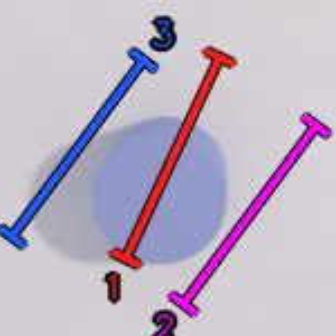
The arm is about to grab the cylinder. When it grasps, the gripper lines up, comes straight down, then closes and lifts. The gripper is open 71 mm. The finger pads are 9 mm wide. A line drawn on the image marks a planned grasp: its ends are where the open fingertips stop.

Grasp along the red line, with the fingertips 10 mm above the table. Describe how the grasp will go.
It's held firmly, and lifts cleanly.
